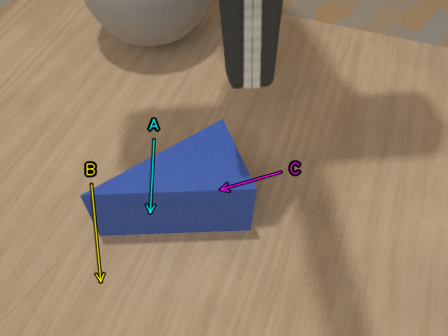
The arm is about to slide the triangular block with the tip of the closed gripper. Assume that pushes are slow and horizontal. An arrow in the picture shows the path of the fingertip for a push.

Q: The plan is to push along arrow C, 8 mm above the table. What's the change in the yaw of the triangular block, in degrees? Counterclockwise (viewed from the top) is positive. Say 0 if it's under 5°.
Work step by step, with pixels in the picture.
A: The push goes from (281, 172) to (220, 189).
In the picture, it goes mostly left.
The center of mass is at (190, 188). Projected to the push's height, it's at (190, 198).
The push's line passes through the center of mass.
Pushing left, through the center of mass, slides it with almost no turn.
Answer: 0
